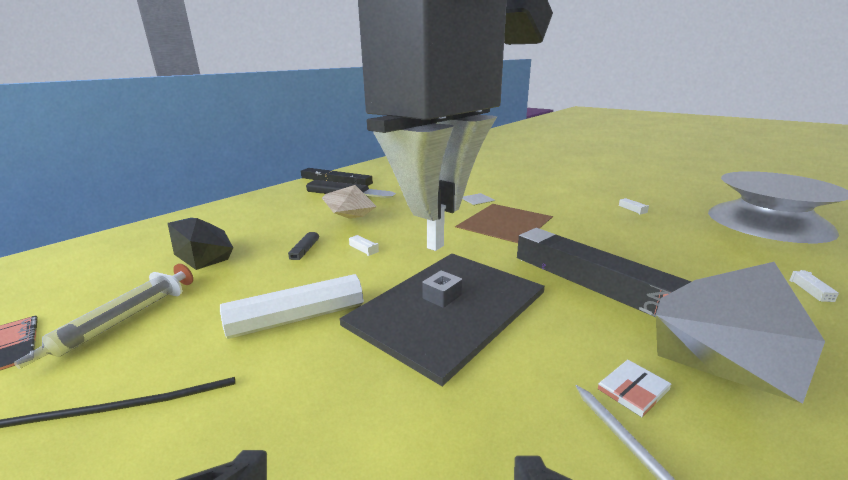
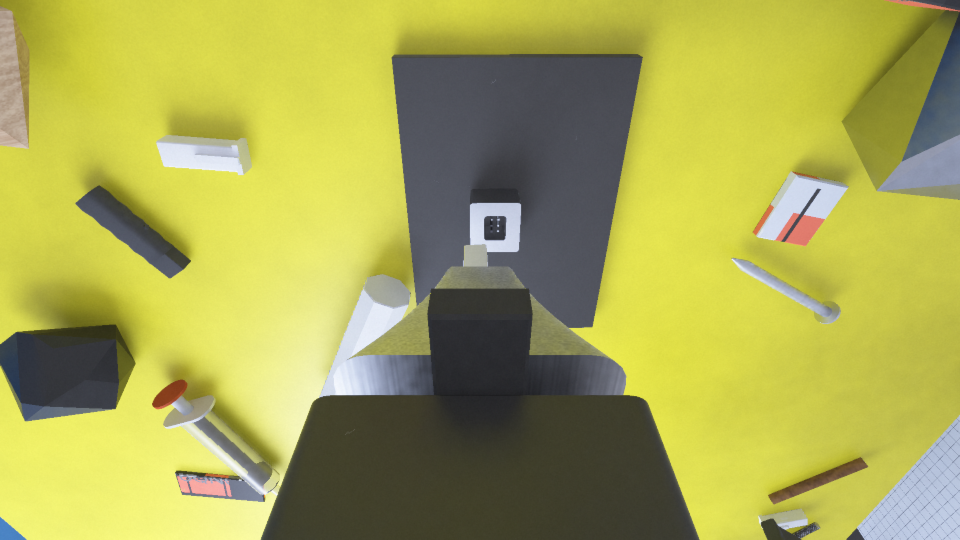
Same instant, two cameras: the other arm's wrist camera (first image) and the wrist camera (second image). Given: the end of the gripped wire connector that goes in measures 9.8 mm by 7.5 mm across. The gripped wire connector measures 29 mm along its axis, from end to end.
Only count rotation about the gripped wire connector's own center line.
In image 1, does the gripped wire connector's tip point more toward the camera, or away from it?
Away

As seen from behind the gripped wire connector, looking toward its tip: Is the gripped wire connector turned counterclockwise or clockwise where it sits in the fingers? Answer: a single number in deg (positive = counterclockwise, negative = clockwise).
3
